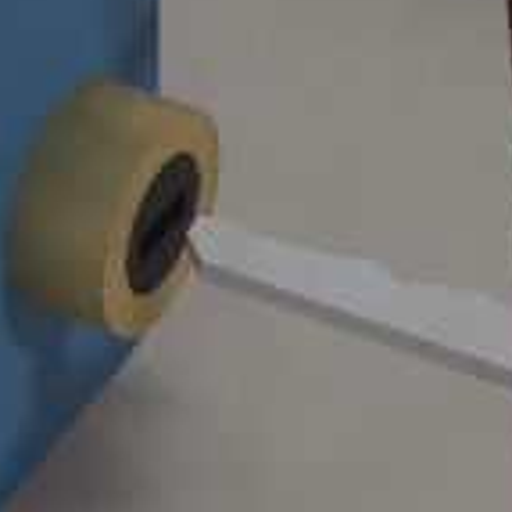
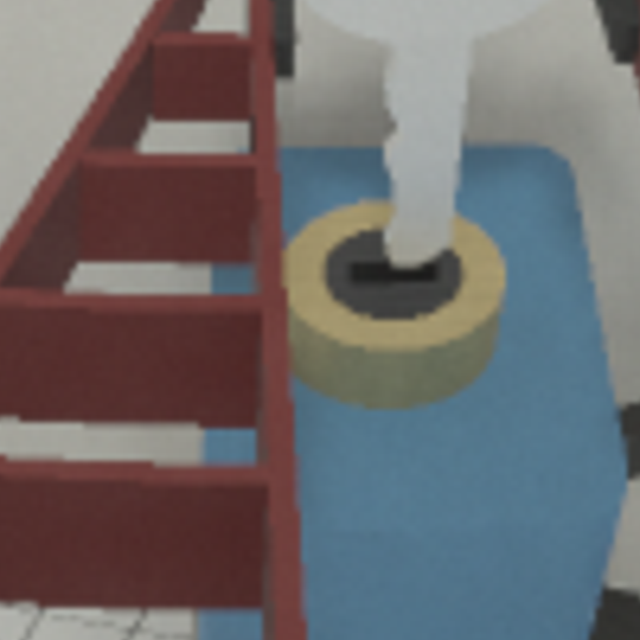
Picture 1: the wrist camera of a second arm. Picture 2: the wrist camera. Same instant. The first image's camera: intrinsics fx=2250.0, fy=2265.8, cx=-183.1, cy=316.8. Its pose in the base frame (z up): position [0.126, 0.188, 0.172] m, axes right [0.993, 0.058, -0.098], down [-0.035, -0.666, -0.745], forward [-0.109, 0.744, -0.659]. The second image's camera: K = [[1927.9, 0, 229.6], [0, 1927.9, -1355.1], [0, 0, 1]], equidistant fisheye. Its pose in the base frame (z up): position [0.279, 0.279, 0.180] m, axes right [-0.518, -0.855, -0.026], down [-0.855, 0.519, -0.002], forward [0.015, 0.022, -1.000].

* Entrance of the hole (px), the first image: (163, 224)
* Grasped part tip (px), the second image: (405, 258)
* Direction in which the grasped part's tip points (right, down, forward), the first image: [-0.81, -0.32, 0.49]
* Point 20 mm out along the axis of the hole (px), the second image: (404, 144)
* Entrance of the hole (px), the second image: (392, 273)
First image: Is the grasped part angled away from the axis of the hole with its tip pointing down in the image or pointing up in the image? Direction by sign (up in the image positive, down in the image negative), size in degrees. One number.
0
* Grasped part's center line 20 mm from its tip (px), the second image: (417, 126)
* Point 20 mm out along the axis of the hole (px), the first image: (362, 293)
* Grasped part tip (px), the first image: (193, 233)
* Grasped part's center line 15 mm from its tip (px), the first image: (343, 285)
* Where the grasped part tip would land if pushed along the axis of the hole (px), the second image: (402, 279)
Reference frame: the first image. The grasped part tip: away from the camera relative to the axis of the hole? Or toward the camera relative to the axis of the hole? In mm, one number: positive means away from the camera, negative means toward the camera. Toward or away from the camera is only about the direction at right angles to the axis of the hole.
-1.4
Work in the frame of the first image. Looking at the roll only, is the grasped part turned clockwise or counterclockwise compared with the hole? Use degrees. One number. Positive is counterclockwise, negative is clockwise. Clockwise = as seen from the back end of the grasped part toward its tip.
+2
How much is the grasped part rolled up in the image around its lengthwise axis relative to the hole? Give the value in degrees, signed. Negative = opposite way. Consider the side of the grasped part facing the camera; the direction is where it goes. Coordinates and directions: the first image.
-2
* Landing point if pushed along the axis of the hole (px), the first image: (158, 221)
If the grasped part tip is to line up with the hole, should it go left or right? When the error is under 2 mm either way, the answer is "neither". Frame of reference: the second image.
neither
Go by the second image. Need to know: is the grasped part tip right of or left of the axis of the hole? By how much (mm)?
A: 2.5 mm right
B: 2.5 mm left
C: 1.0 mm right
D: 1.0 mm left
C
